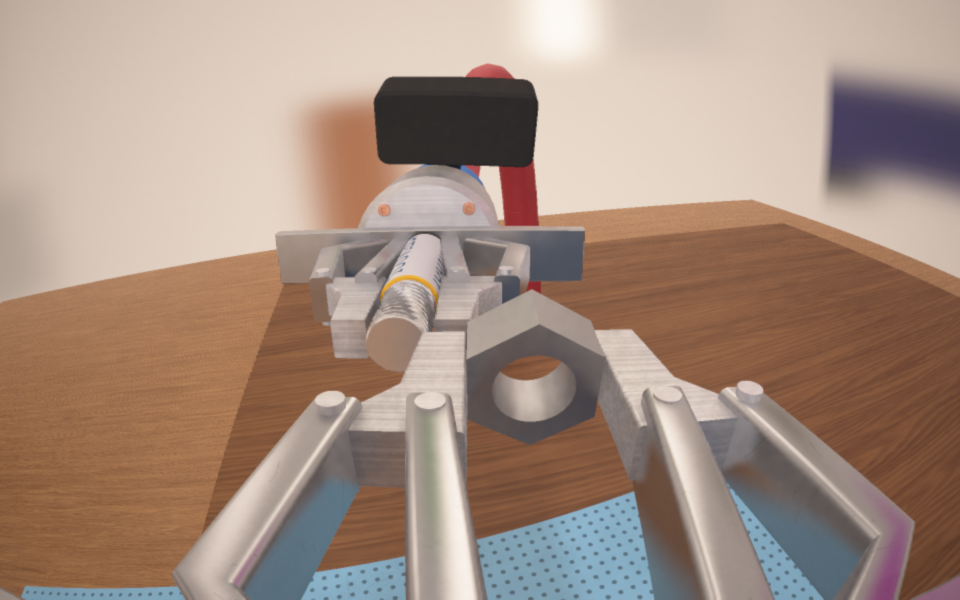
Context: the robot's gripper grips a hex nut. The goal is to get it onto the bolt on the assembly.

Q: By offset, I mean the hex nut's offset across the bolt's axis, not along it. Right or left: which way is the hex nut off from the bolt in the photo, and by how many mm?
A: Right, 29.8 mm
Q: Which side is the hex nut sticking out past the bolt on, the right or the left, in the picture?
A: right
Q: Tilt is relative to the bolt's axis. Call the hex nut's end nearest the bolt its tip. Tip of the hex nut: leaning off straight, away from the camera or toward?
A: Toward
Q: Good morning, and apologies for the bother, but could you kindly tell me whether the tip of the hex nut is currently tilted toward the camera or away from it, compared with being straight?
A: Toward
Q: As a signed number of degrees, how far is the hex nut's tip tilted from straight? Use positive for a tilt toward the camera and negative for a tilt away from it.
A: +7.4°
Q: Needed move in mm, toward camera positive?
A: -6.9 mm
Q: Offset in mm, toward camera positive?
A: 6.9 mm
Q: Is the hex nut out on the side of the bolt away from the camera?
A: No
